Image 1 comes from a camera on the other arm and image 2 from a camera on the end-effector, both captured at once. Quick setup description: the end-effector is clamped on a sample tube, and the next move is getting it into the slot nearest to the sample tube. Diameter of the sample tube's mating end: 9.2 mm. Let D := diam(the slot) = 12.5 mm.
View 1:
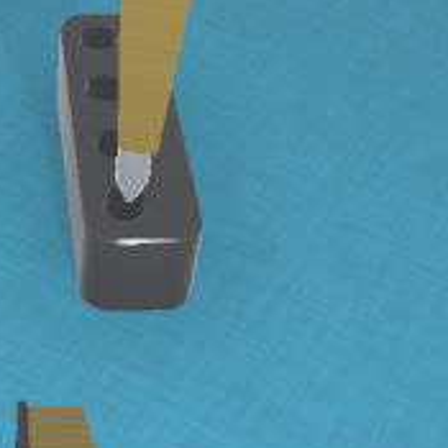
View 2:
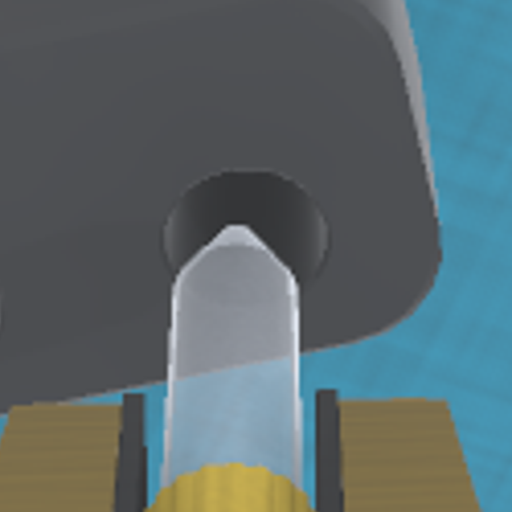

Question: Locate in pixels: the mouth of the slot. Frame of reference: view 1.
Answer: (125, 203)

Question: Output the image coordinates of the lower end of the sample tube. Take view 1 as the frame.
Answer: (129, 199)

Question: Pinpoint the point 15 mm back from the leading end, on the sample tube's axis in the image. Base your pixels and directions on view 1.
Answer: (133, 159)

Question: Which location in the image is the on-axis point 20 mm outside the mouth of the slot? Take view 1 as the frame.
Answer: (131, 149)

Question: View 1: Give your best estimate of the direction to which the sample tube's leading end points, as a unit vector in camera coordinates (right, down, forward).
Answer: [-0.06, 0.73, 0.69]

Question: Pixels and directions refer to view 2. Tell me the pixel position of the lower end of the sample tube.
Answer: (236, 237)

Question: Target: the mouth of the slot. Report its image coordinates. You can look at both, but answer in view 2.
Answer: (245, 241)

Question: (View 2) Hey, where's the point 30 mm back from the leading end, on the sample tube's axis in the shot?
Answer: (232, 480)

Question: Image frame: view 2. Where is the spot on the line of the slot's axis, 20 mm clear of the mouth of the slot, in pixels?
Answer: (244, 393)

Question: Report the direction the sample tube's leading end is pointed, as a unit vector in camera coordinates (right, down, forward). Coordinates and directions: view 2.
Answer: [-0.06, -0.44, 0.89]

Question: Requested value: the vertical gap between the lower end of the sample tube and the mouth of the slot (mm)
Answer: 1.0 mm

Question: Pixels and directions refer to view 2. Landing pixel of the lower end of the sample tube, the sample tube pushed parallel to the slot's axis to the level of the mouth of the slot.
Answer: (236, 230)

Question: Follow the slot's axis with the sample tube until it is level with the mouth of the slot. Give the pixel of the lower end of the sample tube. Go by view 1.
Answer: (129, 202)

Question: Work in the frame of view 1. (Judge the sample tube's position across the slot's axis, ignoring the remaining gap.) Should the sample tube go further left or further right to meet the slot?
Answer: left

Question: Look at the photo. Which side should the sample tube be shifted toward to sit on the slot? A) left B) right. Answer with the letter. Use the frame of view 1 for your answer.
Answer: A

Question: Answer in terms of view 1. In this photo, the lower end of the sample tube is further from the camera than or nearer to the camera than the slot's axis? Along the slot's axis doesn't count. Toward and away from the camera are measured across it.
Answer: Further

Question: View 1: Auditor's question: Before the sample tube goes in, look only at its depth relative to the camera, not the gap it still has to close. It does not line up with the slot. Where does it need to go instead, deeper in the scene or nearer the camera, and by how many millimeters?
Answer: Nearer the camera, 0.7 mm
